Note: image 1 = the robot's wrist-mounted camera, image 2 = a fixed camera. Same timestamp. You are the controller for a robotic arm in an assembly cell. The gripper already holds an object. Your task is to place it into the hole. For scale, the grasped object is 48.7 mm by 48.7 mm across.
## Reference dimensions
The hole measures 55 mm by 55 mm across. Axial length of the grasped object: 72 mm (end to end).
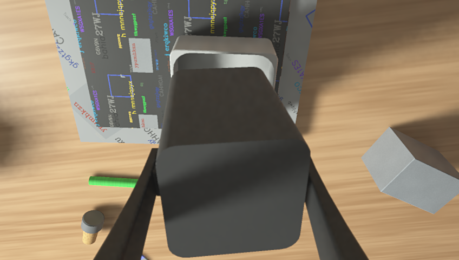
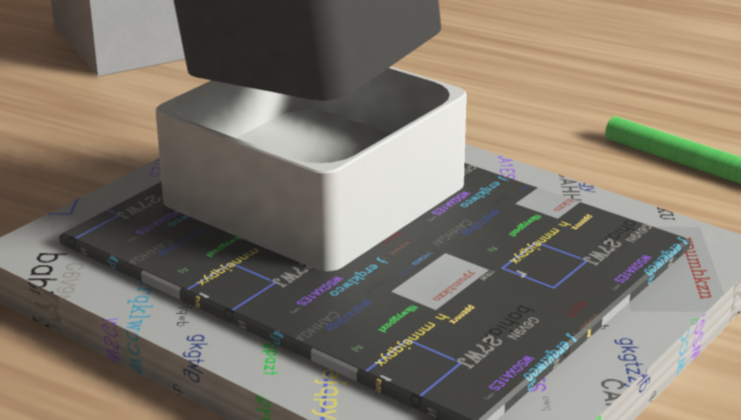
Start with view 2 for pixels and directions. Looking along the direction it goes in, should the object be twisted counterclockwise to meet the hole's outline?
No.

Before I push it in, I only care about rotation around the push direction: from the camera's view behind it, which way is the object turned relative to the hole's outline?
Counterclockwise

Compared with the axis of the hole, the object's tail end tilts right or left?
Left

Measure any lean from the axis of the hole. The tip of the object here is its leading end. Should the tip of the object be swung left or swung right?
It should be swung left.

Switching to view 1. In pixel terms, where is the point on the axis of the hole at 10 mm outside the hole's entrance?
[222, 108]

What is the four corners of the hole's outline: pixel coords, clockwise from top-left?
[172, 51], [276, 55], [265, 141], [176, 138]

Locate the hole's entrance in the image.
[222, 100]

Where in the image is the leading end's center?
[219, 112]

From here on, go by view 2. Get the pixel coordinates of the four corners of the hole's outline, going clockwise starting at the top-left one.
[155, 108], [300, 40], [465, 91], [327, 171]

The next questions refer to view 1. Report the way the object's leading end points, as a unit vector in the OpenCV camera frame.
[-0.10, -0.48, 0.87]

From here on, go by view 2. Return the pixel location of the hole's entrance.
[312, 99]

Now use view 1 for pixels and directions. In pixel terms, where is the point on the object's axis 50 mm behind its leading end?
[228, 165]

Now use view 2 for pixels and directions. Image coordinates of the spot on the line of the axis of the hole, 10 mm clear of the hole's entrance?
[311, 62]

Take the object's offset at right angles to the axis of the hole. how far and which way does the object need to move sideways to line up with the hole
1.0 mm left

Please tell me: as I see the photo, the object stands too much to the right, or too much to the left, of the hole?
Too much to the right

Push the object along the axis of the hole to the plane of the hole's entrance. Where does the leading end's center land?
[316, 102]

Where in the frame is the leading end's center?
[315, 48]

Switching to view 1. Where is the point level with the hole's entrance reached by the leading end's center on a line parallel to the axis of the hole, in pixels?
[219, 99]
